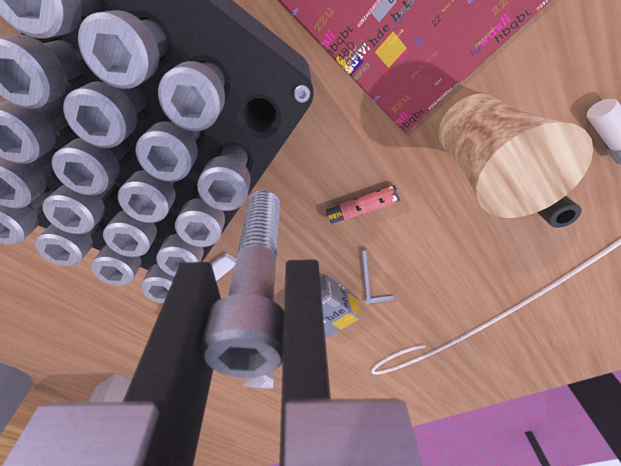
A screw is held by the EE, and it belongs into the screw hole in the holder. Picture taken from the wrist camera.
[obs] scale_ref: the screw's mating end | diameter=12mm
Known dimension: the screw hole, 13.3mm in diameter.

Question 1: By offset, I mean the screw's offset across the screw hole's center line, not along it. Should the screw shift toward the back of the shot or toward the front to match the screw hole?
Toward the front
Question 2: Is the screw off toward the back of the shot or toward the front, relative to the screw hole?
Toward the back
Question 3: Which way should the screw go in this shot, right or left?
It should go left.
